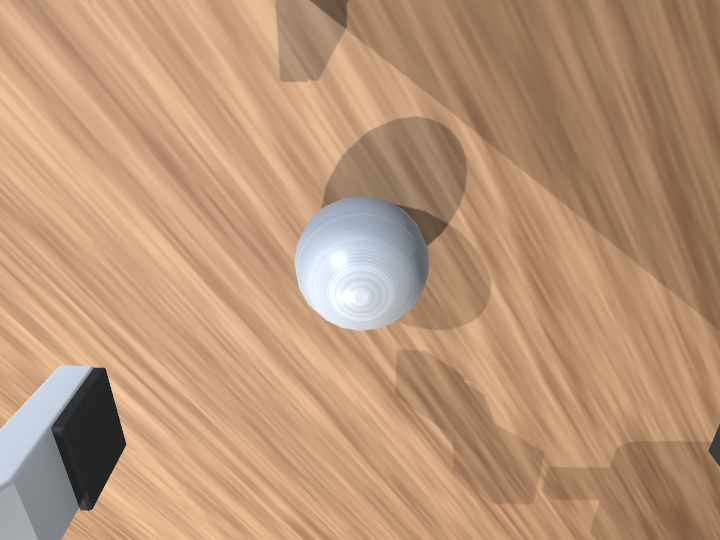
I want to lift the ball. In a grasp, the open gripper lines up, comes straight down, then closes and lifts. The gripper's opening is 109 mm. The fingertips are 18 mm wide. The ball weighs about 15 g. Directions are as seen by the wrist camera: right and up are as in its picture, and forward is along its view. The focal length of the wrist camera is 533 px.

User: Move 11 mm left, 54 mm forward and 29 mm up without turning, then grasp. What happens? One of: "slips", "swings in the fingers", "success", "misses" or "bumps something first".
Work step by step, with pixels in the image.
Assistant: Open fingertips: (165, 253) and (551, 256)
Their height above the table: 12 mm
Way in: clear.
The fingers overlap it by 24 mm from their tips.
Width at the pads: 35 mm
Once gripped, the pads press on it head-on.
Weight: about 15 g
Center of mass: (361, 263), 1 mm horizontally from the middle of where it's gripped
The pads can hold that.
Answer: success

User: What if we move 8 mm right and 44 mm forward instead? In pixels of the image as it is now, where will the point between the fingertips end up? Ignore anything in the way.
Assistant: (431, 365)

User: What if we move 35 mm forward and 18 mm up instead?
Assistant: (403, 299)

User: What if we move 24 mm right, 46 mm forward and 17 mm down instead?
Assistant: (490, 427)

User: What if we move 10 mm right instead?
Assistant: (471, 409)

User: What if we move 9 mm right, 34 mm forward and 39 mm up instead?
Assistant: (440, 214)

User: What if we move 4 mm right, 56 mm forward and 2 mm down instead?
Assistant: (410, 366)

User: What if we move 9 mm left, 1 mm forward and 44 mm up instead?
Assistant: (367, 166)
